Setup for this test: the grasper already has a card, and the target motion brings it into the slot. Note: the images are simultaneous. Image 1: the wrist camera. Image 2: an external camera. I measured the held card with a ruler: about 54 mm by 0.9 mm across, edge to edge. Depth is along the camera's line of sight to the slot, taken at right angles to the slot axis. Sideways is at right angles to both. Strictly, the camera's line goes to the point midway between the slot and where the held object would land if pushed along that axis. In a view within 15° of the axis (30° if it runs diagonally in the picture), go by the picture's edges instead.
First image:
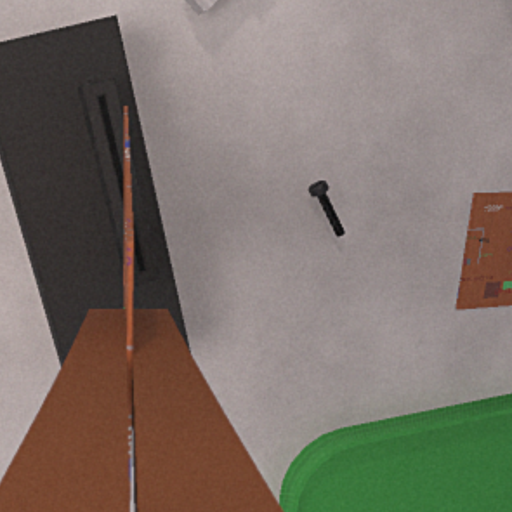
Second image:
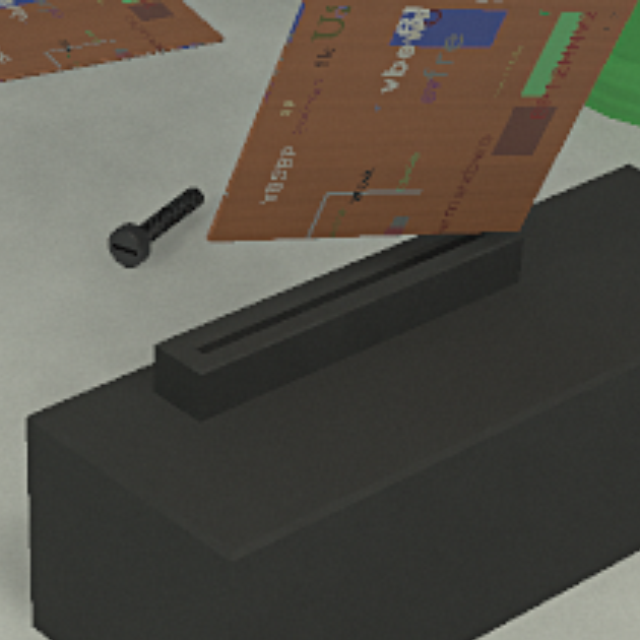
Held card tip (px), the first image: (125, 199)
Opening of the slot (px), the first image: (123, 187)
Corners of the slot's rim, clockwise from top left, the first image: (98, 98), (105, 96), (146, 269), (139, 271)
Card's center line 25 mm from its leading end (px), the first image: (126, 235)
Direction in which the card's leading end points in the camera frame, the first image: [0.00, -0.46, 0.89]
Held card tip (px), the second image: (368, 235)
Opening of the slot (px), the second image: (346, 286)
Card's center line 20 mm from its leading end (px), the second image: (422, 119)
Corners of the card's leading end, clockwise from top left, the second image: (214, 238), (508, 228), (511, 232), (216, 243)
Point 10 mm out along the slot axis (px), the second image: (350, 223)
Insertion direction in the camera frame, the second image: [-0.03, 0.77, 0.64]
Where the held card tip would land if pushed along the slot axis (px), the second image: (364, 288)
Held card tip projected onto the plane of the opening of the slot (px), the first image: (118, 194)
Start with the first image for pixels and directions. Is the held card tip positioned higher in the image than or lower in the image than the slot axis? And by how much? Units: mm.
3 mm lower
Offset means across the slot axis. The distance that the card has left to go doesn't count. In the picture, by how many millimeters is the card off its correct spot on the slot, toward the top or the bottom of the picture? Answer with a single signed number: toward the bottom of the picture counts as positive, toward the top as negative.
+3 mm
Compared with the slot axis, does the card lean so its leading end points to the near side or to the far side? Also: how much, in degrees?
5° to the far side
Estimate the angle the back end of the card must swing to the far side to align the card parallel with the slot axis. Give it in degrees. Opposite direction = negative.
5
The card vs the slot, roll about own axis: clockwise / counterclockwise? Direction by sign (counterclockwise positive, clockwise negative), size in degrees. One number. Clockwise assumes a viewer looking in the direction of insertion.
-12
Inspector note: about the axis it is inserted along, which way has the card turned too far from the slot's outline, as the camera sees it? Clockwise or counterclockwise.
clockwise
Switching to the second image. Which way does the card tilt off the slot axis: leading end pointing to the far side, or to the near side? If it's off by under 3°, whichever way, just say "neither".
Far side
